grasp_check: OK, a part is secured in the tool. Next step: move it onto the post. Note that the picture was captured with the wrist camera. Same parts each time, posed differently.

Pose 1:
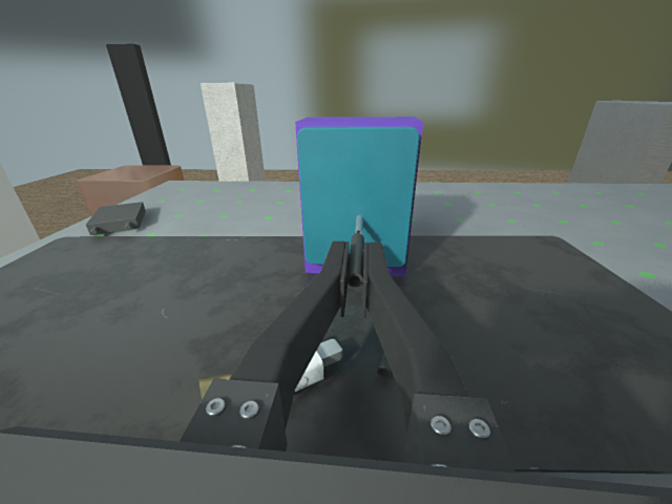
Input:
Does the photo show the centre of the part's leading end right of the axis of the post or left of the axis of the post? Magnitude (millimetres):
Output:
0 mm

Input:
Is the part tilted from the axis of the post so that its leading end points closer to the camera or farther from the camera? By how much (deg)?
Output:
0 degrees

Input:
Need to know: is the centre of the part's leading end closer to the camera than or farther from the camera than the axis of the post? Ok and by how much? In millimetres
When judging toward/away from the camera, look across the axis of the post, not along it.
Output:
Farther, 1 mm
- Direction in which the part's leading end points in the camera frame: [0.09, -0.46, 0.88]

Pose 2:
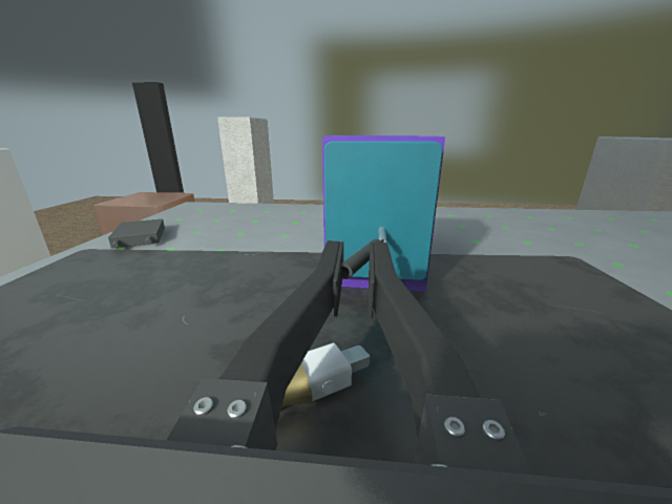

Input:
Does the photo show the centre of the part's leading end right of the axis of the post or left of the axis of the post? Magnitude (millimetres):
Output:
Left, 4 mm

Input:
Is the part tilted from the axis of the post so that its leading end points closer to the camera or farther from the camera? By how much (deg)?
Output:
Farther, 5 degrees

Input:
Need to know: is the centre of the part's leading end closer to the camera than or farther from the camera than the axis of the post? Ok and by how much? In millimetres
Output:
Closer, 1 mm
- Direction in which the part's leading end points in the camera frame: [0.45, -0.30, 0.84]

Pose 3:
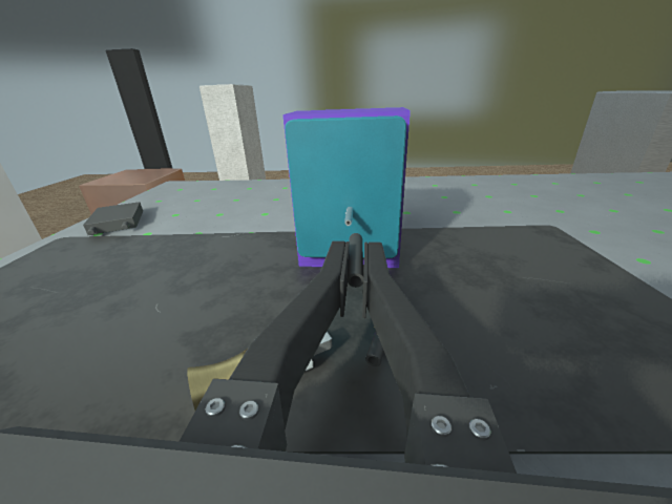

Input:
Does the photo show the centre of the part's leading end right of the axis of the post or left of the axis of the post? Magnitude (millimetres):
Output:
Right, 6 mm

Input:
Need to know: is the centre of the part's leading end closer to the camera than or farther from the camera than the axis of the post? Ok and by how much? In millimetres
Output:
Farther, 6 mm
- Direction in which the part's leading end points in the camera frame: [0.06, -0.47, 0.88]

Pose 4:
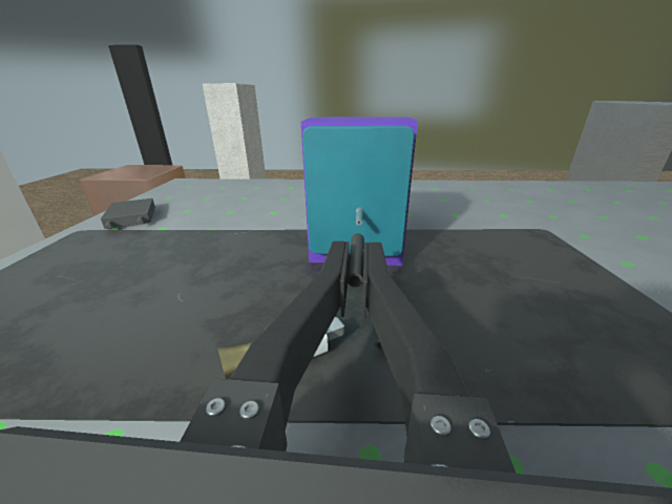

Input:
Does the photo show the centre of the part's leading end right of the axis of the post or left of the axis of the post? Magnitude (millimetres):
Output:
0 mm

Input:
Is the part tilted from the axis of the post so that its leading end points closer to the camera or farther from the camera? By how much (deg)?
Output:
0 degrees

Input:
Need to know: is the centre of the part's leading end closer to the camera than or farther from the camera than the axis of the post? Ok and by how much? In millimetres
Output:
0 mm
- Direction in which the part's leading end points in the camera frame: [0.09, -0.46, 0.88]

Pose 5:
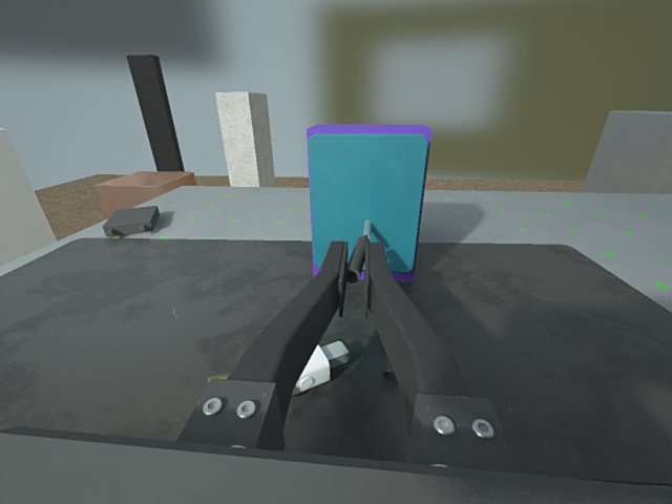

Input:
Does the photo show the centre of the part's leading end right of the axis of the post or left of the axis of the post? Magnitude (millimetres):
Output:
Left, 2 mm

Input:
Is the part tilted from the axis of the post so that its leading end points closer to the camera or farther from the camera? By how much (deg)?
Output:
Farther, 3 degrees

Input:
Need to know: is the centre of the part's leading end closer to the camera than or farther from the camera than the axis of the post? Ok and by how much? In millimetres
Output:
0 mm
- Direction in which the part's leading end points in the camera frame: [0.20, -0.38, 0.90]

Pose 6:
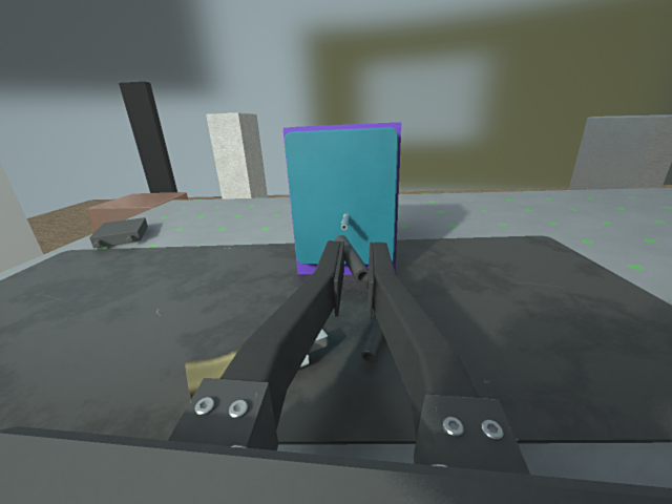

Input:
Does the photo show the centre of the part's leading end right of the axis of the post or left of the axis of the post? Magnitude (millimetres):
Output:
0 mm

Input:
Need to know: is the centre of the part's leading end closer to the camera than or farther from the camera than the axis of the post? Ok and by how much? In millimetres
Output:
Farther, 3 mm
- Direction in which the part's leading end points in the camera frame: [-0.22, -0.40, 0.89]
